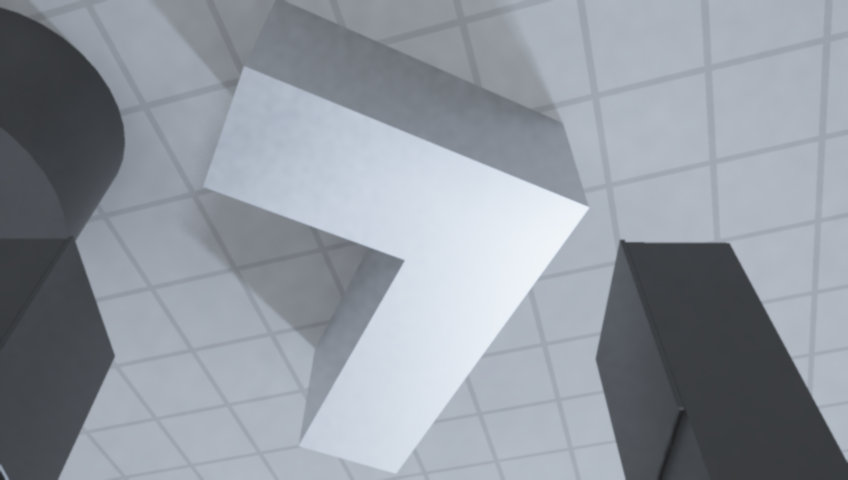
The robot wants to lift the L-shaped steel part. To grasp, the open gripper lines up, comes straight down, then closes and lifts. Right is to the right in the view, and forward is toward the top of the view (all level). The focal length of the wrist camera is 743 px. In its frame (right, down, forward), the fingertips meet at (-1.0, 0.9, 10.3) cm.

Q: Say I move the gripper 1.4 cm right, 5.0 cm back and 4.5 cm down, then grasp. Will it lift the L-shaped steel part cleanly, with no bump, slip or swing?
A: Yes

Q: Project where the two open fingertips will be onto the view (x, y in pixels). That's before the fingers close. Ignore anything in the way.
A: (287, 331) and (599, 333)

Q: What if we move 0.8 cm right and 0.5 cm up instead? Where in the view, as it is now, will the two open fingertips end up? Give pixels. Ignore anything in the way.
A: (140, 326) and (672, 329)

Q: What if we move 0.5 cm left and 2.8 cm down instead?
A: (124, 188) and (543, 191)
